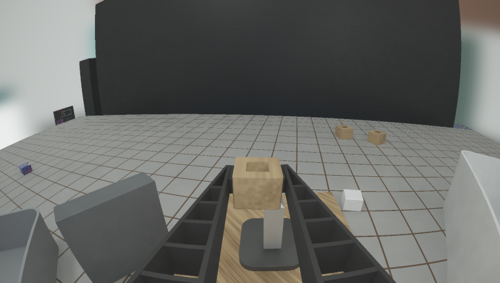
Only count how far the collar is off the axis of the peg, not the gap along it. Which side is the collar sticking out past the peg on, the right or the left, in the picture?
left
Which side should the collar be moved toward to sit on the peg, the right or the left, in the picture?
right
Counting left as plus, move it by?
-9.1 mm
